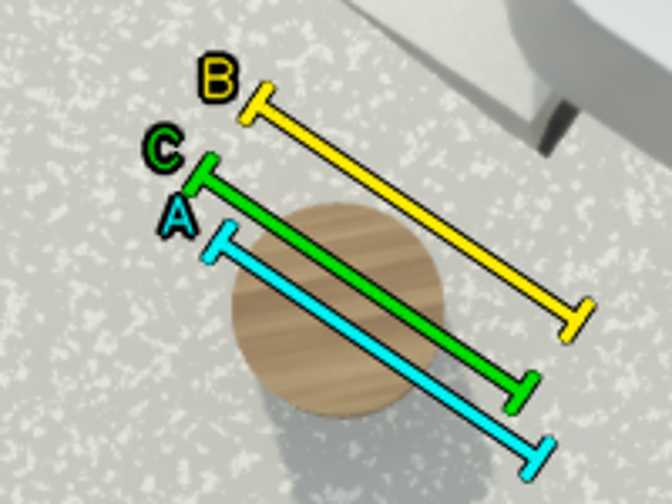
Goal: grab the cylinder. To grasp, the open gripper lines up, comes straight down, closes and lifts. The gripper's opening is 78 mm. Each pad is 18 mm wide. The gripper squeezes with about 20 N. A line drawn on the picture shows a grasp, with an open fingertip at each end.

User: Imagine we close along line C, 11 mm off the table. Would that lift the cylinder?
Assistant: Yes.
